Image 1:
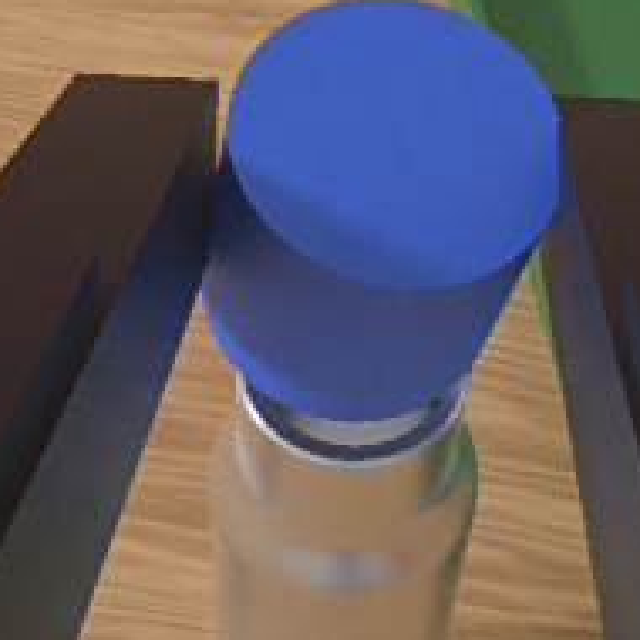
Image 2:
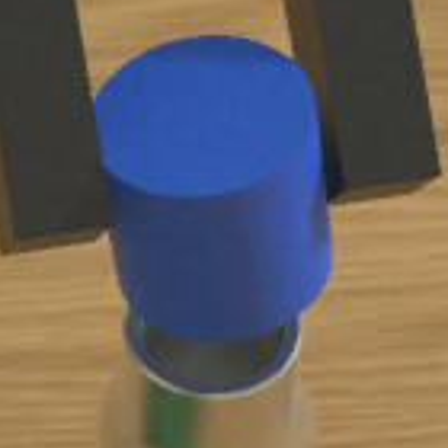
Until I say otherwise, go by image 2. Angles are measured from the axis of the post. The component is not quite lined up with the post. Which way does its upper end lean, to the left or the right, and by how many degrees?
To the left, 9°
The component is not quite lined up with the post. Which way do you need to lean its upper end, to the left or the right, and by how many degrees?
To the right, 9°
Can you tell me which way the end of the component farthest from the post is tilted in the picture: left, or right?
Left
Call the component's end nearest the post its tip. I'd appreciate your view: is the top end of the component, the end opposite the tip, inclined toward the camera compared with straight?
No
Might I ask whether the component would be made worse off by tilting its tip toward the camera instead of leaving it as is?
Yes
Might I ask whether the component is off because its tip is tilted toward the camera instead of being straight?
Yes
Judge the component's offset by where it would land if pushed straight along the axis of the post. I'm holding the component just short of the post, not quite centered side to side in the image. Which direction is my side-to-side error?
Rightward.
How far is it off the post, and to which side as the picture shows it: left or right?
1.1 mm to the right
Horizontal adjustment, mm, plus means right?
-1.1 mm
